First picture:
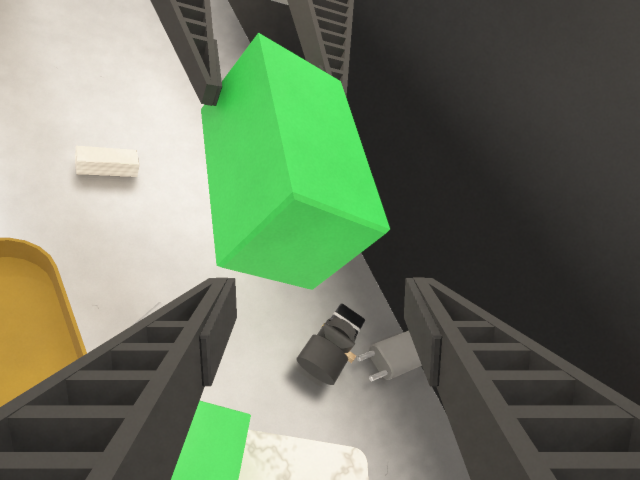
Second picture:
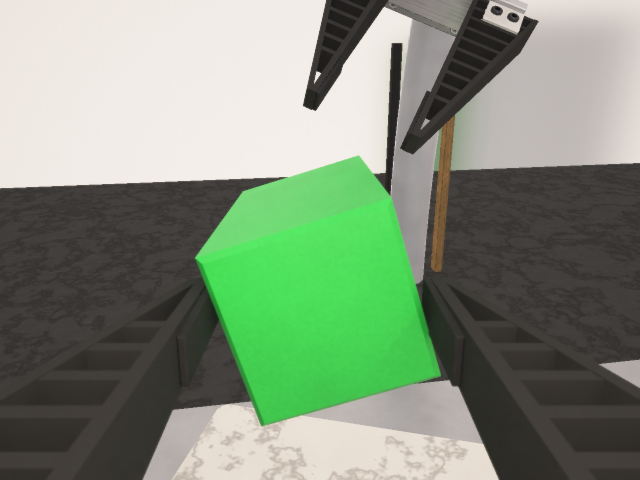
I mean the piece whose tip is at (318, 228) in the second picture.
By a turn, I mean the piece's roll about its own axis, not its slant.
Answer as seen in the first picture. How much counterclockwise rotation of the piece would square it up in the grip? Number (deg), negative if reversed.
17
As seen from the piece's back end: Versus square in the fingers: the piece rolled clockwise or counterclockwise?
Counterclockwise
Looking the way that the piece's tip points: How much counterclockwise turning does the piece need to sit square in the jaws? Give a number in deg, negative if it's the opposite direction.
-17
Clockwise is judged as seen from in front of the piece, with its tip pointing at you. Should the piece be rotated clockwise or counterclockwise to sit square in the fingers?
Counterclockwise
